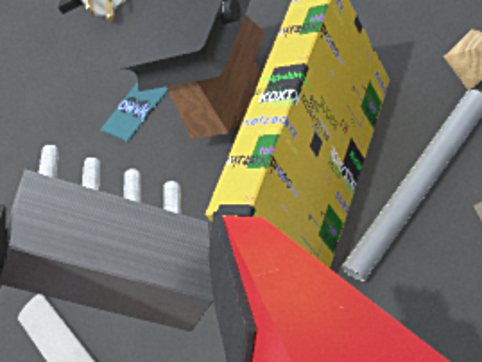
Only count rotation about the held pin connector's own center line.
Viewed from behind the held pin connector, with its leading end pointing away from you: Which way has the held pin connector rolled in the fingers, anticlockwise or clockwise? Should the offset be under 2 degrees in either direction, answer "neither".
clockwise
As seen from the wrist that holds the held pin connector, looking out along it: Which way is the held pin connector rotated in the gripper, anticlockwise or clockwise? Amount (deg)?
18 degrees clockwise
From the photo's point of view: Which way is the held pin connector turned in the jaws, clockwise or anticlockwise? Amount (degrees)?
18 degrees clockwise
